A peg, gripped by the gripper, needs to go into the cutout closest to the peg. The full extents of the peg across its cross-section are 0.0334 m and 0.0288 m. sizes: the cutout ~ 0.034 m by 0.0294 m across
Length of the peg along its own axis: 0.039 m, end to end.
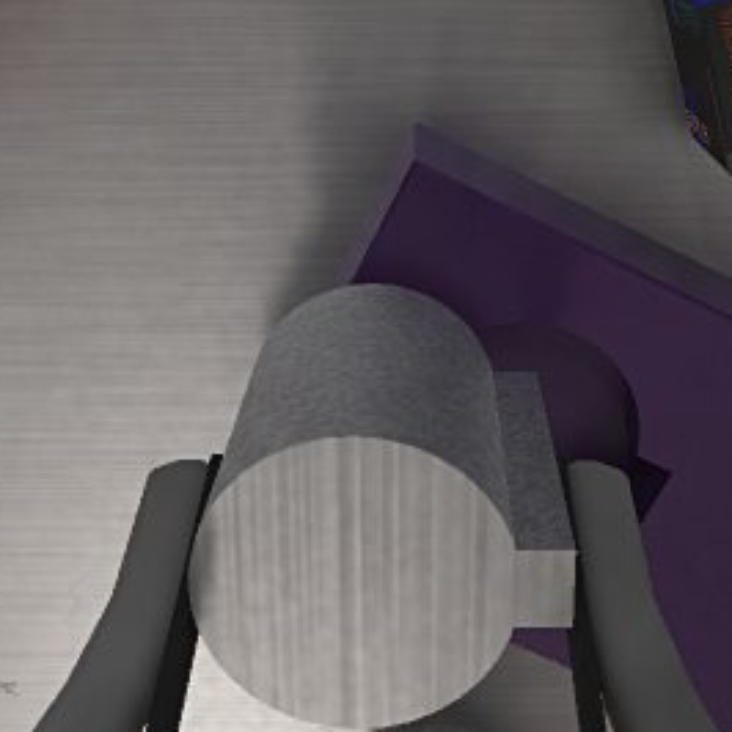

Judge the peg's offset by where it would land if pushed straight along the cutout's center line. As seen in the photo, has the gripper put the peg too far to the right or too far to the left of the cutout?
It has put it too far to the left.
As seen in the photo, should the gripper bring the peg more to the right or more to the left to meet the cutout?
It should bring it more to the right.
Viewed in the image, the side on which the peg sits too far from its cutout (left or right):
Left
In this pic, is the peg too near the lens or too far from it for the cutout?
Too near
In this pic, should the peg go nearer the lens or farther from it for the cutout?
Farther
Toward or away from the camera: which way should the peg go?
Away from the camera
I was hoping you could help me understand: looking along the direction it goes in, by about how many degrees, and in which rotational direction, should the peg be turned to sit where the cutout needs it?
27° clockwise
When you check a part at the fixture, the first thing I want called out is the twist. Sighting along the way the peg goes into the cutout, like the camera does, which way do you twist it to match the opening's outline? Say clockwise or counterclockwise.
clockwise
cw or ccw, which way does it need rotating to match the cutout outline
cw
